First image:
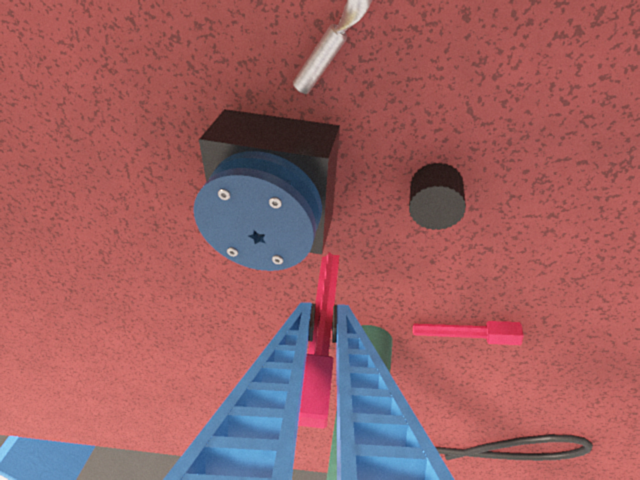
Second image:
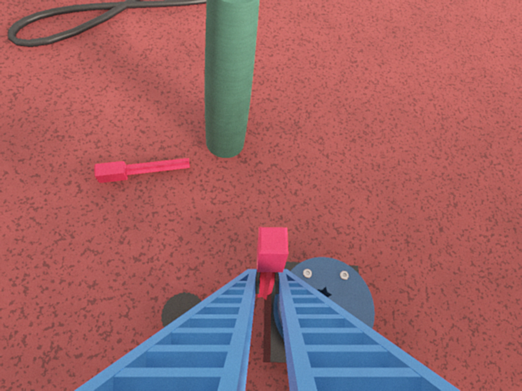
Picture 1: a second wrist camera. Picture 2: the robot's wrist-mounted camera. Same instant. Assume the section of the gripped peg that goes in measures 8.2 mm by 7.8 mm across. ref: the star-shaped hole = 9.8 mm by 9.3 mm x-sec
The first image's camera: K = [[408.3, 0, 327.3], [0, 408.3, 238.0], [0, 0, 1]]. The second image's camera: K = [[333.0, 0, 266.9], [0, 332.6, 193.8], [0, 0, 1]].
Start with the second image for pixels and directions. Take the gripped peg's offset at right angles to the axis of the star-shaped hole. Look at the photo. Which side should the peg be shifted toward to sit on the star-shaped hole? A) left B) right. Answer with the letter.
B

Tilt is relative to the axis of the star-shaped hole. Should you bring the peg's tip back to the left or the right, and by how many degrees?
The left, 4.9°

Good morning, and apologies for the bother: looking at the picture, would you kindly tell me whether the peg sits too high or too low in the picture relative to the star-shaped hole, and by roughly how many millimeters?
Too low, by 1 mm

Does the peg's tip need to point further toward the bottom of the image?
No
